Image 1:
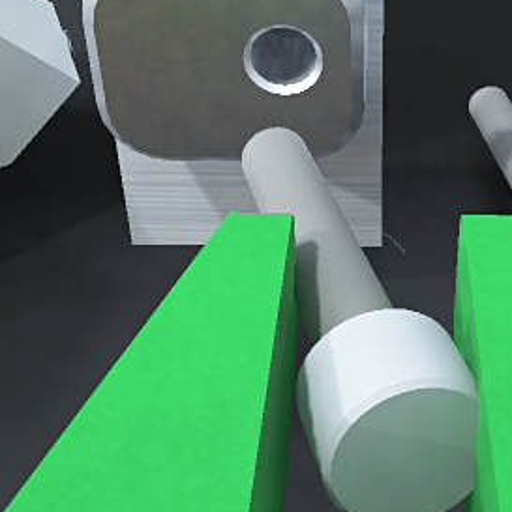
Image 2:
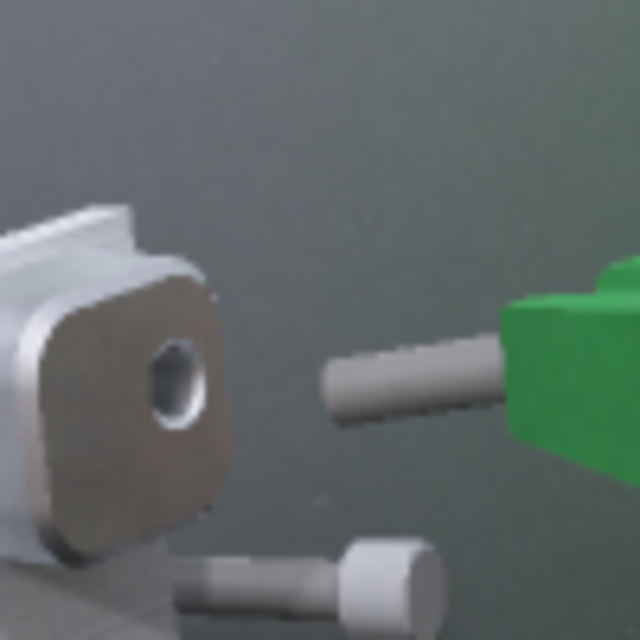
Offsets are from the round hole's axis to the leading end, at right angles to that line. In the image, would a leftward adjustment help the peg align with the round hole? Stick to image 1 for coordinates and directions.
Yes

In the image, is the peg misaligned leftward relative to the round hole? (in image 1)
No

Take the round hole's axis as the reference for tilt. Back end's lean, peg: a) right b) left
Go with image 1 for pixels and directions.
a

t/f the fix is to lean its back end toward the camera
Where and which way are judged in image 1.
false
